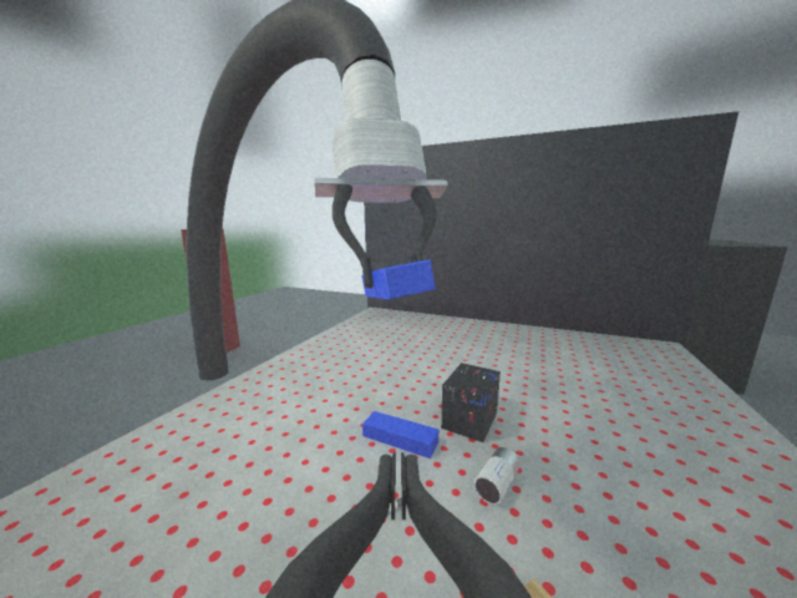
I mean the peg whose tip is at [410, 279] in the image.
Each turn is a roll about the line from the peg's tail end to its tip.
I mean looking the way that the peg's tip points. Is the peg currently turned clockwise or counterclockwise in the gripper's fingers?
clockwise

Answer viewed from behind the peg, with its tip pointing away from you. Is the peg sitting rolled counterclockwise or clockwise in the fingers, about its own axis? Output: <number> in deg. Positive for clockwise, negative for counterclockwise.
7.6

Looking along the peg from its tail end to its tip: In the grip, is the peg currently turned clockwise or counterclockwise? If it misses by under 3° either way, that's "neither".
clockwise

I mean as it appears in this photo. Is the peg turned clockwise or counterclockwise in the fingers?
counterclockwise

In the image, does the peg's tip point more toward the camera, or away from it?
toward
